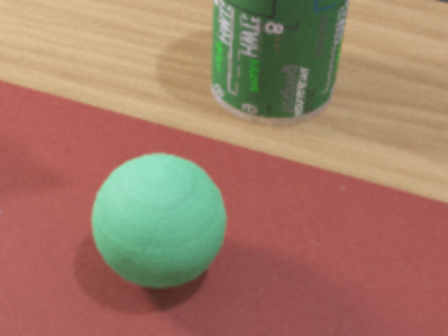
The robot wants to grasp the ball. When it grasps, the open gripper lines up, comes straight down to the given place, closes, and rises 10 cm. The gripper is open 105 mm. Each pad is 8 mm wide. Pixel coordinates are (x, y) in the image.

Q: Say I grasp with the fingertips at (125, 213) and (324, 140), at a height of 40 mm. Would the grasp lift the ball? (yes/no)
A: no
